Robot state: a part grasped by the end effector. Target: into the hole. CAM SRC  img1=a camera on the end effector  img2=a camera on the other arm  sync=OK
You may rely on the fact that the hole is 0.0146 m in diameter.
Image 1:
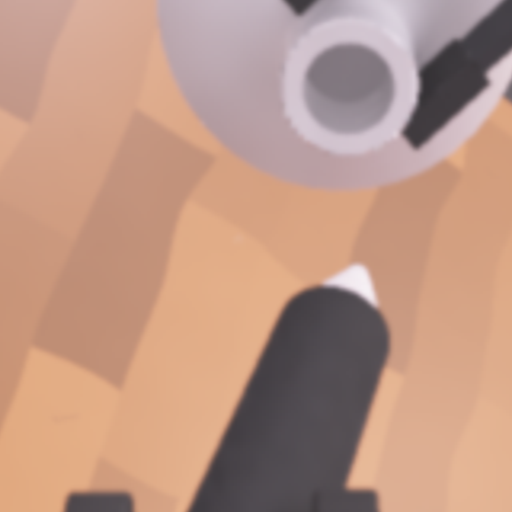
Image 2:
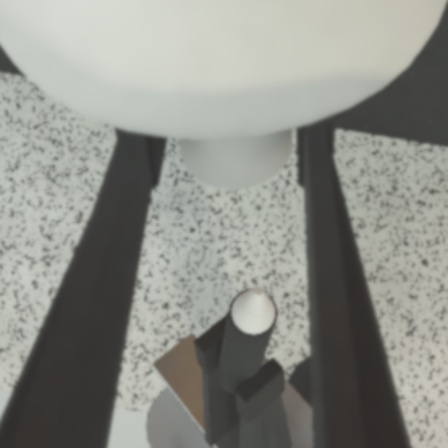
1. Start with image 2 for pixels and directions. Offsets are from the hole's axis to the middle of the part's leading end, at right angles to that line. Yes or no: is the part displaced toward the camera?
No
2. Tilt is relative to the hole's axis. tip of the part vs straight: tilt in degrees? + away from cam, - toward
-10°
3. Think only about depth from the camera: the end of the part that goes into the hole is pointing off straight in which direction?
Toward the camera
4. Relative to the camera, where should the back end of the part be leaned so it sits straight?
Toward the camera
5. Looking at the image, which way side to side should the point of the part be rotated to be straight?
Left
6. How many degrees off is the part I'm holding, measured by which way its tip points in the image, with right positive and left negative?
7°
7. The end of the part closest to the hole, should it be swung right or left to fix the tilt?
It should be swung left.
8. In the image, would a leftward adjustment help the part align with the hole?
Yes
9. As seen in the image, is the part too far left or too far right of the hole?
Too far right
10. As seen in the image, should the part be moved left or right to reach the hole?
Left
